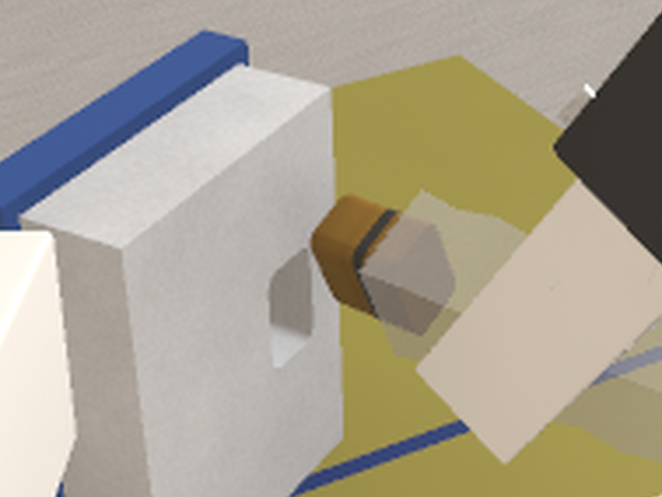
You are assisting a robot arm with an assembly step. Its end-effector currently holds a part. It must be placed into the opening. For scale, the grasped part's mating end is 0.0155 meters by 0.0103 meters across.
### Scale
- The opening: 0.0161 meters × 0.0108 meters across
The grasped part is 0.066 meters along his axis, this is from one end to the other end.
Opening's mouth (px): [291, 308]
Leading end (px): [341, 247]
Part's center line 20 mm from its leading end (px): [458, 293]
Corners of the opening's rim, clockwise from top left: [267, 279], [309, 241], [314, 335], [273, 374]
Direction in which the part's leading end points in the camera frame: [-0.81, -0.34, 0.48]
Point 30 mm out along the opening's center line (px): [482, 368]
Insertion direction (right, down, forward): [-0.88, -0.27, 0.38]
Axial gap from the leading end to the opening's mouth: 3.9 mm
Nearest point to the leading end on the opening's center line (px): [315, 315]
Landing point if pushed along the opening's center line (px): [317, 240]

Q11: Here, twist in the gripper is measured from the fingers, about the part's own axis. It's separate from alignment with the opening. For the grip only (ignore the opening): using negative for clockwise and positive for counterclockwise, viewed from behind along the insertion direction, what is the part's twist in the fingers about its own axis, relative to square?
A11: 23°

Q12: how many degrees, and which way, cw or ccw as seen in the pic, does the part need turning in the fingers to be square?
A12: 23° cw

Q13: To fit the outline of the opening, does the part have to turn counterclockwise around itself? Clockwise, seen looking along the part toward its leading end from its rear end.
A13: No

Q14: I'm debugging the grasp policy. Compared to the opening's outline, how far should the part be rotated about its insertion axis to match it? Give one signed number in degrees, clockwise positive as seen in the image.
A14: 23°

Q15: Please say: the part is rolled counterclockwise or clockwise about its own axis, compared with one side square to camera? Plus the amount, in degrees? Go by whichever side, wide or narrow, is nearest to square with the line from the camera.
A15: 28° clockwise

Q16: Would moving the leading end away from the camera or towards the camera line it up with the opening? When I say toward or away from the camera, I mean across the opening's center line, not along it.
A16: Towards

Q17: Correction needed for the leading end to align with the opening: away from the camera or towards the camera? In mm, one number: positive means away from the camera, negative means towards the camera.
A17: -1.6

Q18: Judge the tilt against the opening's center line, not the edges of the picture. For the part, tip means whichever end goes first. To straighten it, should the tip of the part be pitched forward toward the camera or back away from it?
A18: The tip should be pitched forward toward the camera.
